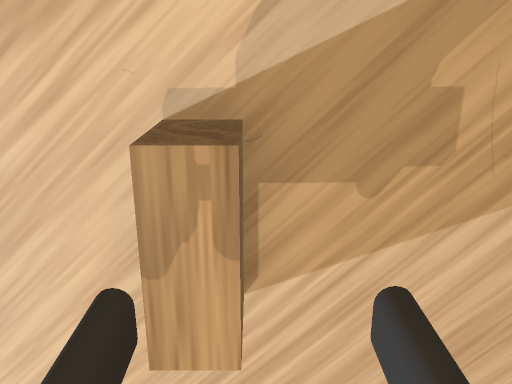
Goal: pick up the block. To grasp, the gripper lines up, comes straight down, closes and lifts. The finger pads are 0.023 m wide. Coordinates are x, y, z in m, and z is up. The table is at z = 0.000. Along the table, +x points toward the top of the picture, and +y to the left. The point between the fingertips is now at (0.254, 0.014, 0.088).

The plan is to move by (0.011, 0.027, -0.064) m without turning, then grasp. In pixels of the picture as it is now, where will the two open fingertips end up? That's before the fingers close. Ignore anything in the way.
(110, 210) and (272, 209)

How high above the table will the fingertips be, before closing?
0.024 m

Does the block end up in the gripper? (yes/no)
yes

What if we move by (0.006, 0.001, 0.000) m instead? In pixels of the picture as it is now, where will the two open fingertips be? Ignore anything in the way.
(130, 300) and (367, 298)

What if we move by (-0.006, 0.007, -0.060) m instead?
(156, 248) and (317, 247)

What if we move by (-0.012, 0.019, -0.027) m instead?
(106, 302) and (297, 301)

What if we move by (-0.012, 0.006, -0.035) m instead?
(146, 292) and (328, 291)
